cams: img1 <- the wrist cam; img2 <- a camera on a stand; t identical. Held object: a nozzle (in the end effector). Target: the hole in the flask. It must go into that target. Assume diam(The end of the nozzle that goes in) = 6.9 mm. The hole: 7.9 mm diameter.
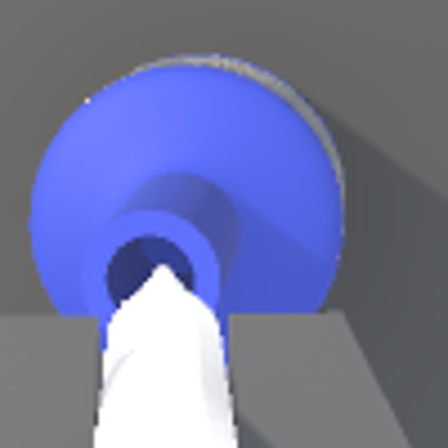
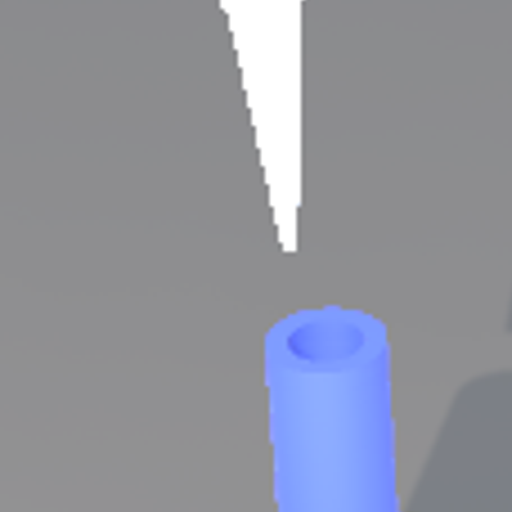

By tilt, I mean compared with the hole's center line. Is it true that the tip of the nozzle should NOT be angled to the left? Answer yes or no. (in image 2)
no
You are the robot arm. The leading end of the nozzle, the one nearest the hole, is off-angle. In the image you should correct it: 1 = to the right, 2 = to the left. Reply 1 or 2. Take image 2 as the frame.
2
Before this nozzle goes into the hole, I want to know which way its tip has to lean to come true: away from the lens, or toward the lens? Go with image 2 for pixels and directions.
Away from the lens
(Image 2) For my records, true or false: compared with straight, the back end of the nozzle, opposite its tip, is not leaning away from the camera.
False
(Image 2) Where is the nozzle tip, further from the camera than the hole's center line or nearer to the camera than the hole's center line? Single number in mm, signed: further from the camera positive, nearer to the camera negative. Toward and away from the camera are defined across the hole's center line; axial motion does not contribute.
1
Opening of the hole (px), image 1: [150, 280]
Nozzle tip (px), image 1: [163, 274]
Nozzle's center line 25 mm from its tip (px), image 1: [164, 337]
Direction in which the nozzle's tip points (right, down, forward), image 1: [0.01, -0.02, 1.00]
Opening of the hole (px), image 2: [326, 340]
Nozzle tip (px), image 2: [290, 249]
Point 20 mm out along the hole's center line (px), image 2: [314, 168]
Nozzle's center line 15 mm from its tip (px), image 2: [275, 111]
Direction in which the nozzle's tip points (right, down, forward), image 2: [0.07, 0.88, 0.46]
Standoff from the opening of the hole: 10 mm
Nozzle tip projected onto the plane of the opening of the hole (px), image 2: [296, 335]
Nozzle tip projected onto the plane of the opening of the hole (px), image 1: [175, 254]
